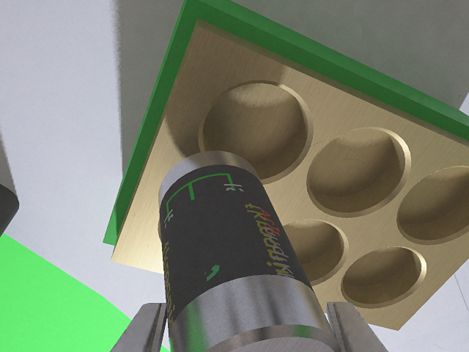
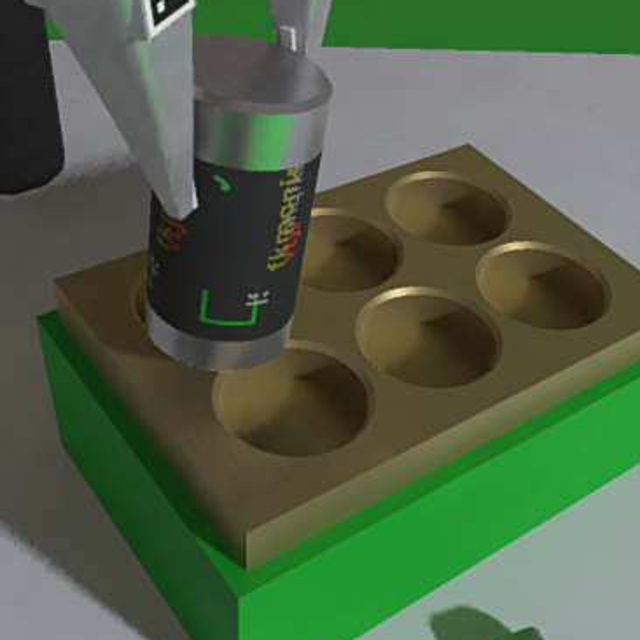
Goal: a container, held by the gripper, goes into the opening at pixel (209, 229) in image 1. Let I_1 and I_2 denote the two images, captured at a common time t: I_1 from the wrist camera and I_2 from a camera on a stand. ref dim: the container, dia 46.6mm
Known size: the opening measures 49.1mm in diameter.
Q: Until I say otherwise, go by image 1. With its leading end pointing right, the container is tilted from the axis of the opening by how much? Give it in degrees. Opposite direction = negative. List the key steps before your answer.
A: Leading end at (209, 193)
50 mm back along its center line: (232, 276)
If it were straight, that would be at (214, 274)
The difference has a component of 17.8 px right
At about 2.89 px/mm, that's 17.8 / 2.89 = 6.2 mm
Its back end leans asin(6.2 / 50) = 7° that way, so its leading end points left
Answer: -7

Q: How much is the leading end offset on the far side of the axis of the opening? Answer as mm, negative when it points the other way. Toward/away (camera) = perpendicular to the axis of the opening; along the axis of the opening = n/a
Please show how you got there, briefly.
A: Image 1: leading end at (209, 193), opening at (209, 229)
Image 2: leading end at (217, 329), opening at (294, 394)
Let g be the gap along the axis, d the offset away from image 1's camera, and s the offset to the right in image 1
s ≈ 1.3 mm
In image 1 it looks -16.3 mm out along the axis: 0.63 g + 0.77 d = -16.3
In image 2 it looks 19.9 mm out along the axis: 0.69 g - 0.35 d + 0.63 s = 19.9
Solving: g = 12.0 mm, d = -30.9 mm
Answer: -30.9

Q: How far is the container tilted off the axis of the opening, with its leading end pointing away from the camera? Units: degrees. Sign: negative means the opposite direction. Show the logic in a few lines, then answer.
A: If it were straight, the container would be seen about 34° from end-on
It's seen about 37° from end-on
Its back end leans 37 - 34 = 3° away from the camera, so its leading end points towards the camera
Answer: -3

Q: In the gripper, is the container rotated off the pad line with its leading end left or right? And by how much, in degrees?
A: left, 13°
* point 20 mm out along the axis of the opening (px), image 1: (210, 255)
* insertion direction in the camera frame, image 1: [-0.09, -0.52, 0.85]
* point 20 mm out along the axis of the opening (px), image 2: (297, 350)
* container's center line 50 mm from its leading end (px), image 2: (233, 194)
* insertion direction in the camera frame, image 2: [-0.11, 0.69, 0.71]
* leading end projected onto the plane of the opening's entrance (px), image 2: (218, 355)
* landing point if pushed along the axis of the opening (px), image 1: (209, 179)

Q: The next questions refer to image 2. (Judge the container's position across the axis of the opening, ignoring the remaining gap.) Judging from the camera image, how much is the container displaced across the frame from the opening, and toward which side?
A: 25.2 mm toward the left

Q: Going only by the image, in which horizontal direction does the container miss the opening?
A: Leftward
